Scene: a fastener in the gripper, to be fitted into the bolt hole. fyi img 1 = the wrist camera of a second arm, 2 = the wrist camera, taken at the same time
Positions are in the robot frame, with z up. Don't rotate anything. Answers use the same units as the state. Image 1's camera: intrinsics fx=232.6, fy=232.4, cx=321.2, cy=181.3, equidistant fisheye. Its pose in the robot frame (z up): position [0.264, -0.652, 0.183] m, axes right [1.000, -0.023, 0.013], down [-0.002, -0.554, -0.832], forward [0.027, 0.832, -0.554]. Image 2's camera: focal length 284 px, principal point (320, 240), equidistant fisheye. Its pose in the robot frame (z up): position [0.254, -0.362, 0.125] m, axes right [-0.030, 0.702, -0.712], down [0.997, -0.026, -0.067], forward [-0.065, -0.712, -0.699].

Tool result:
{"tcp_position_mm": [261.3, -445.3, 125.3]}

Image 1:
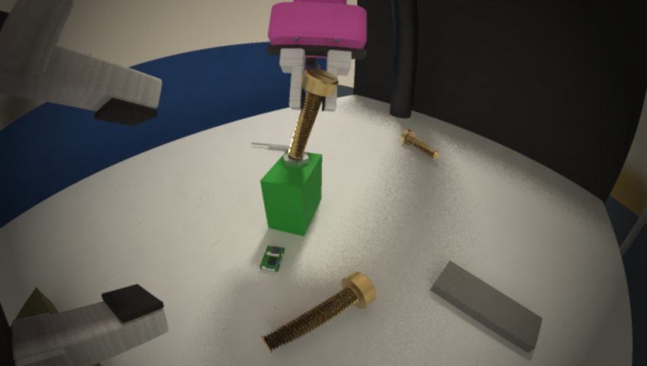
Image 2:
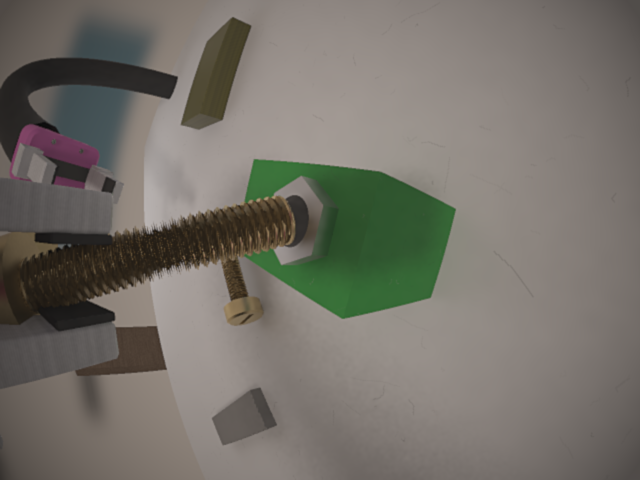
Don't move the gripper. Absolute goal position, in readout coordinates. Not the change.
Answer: [261.3, -445.3, 125.3]

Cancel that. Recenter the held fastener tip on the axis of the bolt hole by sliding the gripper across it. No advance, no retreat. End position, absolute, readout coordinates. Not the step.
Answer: [261.3, -445.3, 125.3]
